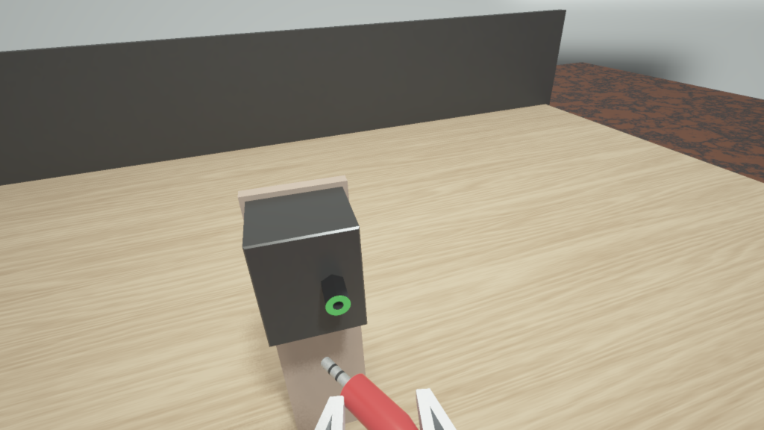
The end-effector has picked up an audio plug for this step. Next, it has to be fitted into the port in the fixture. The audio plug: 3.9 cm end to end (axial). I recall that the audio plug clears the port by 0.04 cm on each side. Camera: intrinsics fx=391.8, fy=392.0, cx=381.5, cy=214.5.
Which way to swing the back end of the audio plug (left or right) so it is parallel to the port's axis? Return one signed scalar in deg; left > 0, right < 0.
+29
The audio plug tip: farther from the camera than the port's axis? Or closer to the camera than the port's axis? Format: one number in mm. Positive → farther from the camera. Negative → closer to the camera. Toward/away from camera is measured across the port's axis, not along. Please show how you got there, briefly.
Tip at (324, 360), port at (338, 305)
Gap along the axis ≈ 27.3 mm
Pushed straight in, it lands at (313, 302)
Its miss has a component of 8.9 px closer to the camera
Scale that way ≈ 1.99 px/mm
Offset = 8.9 / 1.99 = 4.5 mm
Final answer: -4.5
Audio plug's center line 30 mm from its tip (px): (392, 426)
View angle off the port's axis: 43°
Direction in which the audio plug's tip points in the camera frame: [-0.69, -0.34, 0.63]
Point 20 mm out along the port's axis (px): (348, 345)
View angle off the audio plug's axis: 56°
